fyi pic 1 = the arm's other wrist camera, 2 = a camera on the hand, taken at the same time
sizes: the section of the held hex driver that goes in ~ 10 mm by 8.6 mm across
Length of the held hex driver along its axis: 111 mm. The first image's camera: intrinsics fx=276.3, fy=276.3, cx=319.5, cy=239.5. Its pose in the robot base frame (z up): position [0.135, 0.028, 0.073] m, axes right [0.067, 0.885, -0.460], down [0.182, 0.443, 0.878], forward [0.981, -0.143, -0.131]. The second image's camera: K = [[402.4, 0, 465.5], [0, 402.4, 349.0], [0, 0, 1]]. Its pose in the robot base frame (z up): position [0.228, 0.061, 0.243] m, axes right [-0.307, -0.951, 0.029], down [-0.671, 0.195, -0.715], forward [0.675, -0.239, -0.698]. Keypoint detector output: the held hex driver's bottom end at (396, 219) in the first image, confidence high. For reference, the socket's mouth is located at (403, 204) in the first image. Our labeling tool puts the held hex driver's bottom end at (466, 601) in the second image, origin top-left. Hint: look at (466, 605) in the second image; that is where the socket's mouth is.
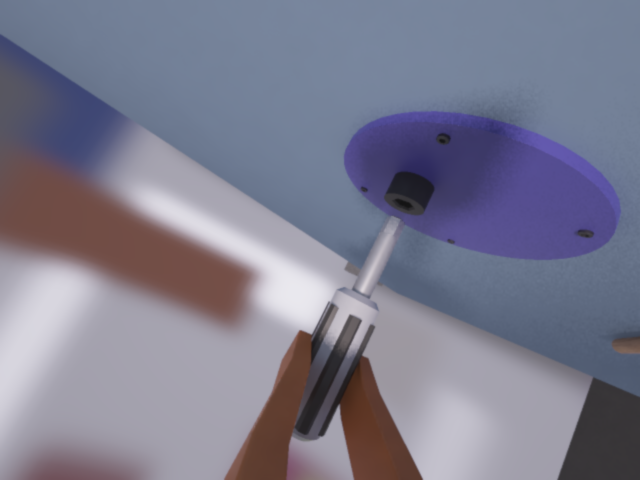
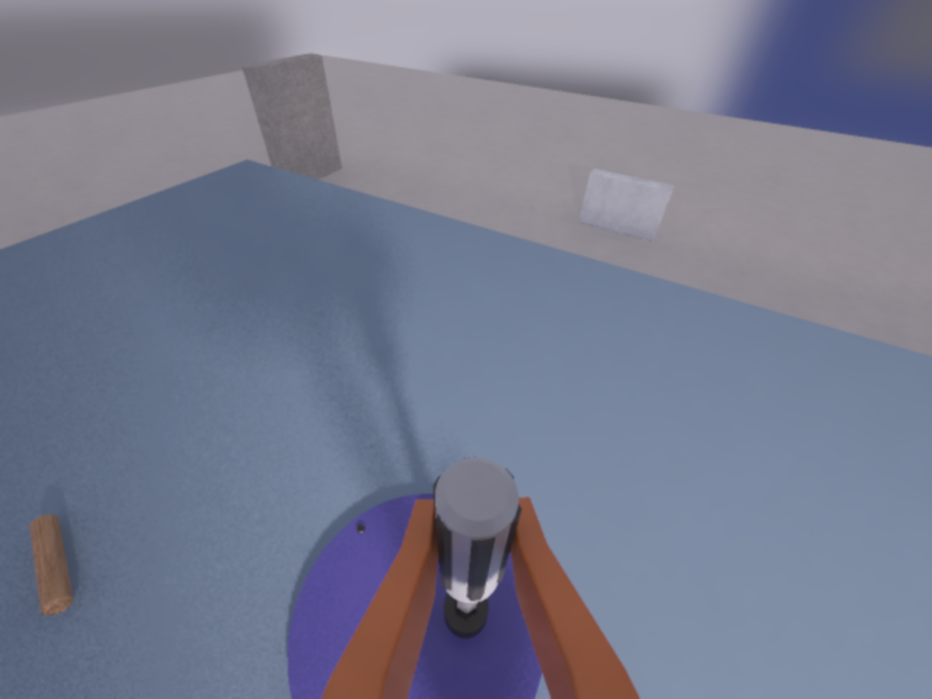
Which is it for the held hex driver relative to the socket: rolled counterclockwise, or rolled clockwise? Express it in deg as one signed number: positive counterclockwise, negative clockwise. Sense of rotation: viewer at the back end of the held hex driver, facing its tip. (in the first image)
0
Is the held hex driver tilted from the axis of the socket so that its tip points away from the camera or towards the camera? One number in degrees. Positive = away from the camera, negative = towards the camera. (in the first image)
0
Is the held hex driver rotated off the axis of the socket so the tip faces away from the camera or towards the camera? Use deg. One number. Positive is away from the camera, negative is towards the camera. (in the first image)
0
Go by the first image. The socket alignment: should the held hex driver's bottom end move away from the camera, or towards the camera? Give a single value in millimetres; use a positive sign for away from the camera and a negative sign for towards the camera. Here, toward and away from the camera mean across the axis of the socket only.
0.2
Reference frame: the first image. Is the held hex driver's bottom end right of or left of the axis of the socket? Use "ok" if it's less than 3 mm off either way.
ok
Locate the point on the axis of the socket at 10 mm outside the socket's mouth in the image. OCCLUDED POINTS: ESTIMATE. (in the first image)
(395, 221)
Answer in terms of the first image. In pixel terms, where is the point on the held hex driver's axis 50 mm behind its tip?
(354, 307)
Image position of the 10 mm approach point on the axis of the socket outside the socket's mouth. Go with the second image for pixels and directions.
(466, 599)
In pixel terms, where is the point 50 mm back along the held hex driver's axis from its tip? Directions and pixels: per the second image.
(470, 564)
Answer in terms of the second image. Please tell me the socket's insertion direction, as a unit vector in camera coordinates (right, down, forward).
[-0.03, 0.72, 0.70]
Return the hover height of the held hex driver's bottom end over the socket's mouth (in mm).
8.8 mm
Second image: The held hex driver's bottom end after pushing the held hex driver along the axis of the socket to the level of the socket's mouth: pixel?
(466, 606)
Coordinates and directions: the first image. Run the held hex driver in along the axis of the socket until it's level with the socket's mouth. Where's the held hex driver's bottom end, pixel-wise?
(403, 204)
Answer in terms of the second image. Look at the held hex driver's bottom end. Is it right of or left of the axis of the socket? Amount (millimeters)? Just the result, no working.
Left, 0.1 mm
